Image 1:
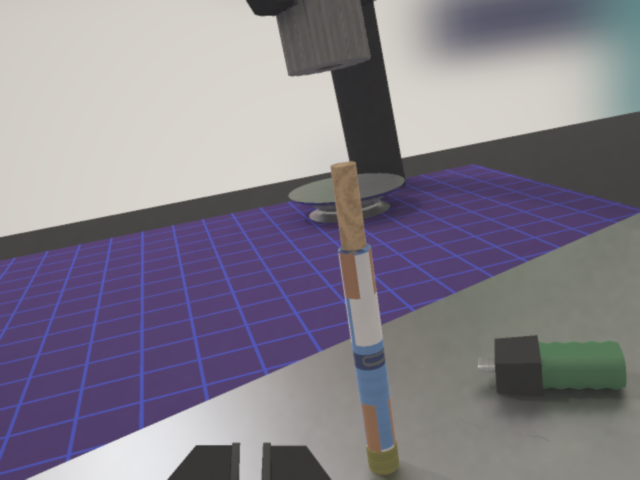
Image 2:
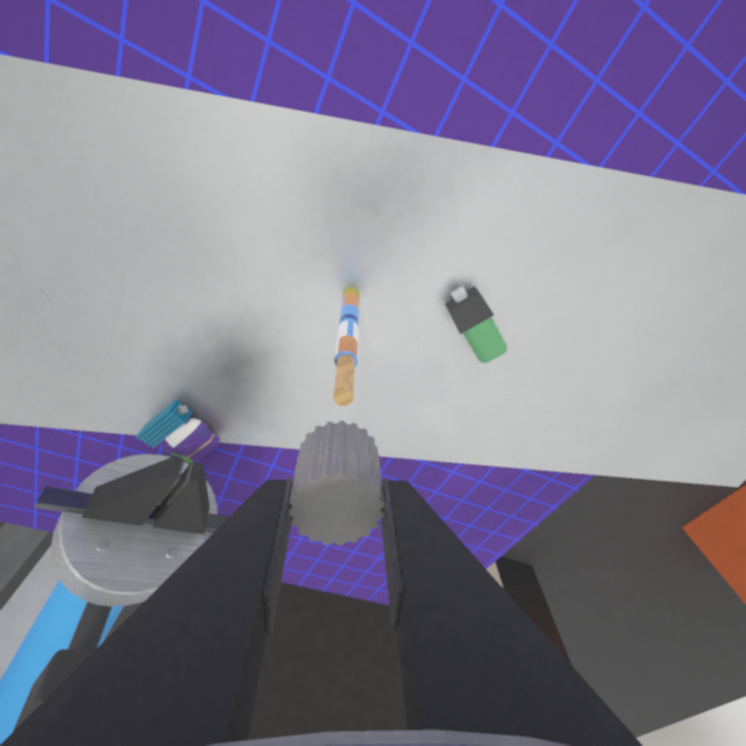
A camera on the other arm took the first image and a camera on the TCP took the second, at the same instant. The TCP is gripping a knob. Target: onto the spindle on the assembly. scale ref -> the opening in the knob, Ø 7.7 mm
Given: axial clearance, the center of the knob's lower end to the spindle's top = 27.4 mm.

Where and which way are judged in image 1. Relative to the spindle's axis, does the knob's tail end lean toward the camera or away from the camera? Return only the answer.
away
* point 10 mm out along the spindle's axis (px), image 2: (341, 415)
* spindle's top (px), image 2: (343, 398)
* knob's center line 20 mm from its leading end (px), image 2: (337, 505)
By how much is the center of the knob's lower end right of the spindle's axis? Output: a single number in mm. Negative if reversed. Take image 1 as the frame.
0.0
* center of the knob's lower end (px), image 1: (329, 67)
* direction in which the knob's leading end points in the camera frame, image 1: [0.20, 0.97, 0.16]
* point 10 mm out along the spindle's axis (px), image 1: (338, 129)
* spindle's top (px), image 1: (342, 164)
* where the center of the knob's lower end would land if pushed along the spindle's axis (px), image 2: (343, 397)
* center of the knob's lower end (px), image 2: (338, 453)
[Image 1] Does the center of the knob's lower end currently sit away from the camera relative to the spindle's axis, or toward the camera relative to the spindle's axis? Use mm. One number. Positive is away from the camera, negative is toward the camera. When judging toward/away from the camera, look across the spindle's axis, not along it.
0.0
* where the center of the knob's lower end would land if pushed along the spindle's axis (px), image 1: (342, 164)
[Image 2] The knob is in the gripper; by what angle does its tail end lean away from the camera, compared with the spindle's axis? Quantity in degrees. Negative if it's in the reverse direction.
-8
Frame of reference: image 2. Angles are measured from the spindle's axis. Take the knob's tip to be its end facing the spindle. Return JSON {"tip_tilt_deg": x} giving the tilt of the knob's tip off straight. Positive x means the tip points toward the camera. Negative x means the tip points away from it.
{"tip_tilt_deg": -8}
